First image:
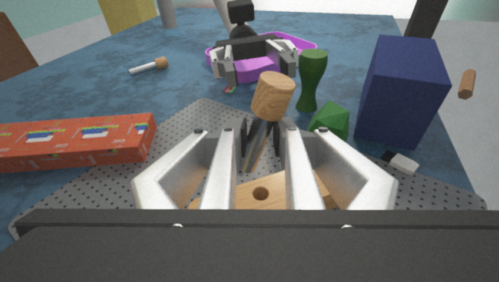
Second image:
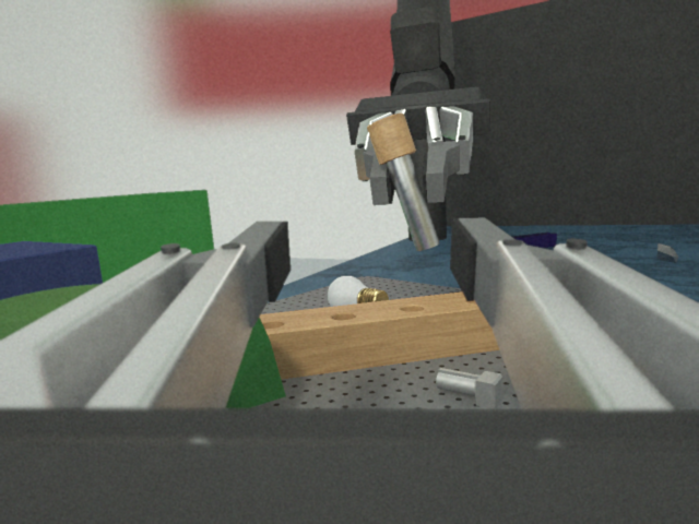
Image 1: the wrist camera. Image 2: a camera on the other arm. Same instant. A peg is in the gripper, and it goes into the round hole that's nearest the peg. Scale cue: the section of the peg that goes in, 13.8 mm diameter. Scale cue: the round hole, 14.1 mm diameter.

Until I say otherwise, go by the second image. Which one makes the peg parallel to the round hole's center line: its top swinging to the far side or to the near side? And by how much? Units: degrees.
Near side, 1°
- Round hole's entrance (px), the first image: (260, 193)
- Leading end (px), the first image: (247, 166)
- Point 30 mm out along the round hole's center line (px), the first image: (260, 170)
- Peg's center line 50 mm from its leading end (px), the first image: (265, 114)
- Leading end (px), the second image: (428, 246)
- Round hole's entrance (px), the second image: (412, 308)
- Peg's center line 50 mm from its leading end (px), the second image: (399, 162)
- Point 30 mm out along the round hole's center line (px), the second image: (410, 257)
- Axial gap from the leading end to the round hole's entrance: 35.7 mm
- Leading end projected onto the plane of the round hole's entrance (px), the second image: (430, 307)
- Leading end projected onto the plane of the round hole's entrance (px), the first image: (248, 194)

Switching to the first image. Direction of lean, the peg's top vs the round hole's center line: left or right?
Right

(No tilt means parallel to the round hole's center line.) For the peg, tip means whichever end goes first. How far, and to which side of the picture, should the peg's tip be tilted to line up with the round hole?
16° to the right
